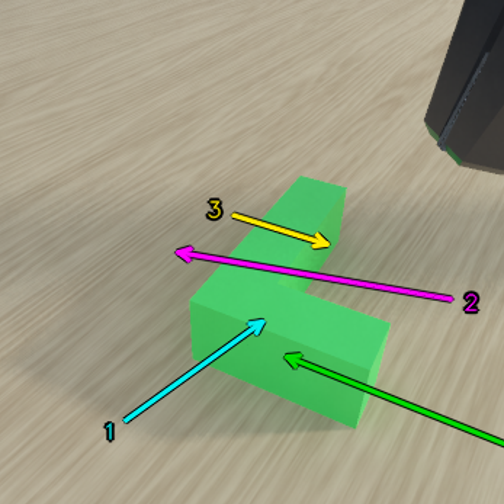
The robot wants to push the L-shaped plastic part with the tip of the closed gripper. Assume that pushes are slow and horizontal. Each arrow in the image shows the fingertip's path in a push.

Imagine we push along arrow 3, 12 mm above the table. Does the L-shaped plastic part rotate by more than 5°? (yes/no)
yes

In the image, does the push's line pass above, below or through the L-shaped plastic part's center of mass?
Above it

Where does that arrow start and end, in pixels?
From (233, 215) to (326, 244)
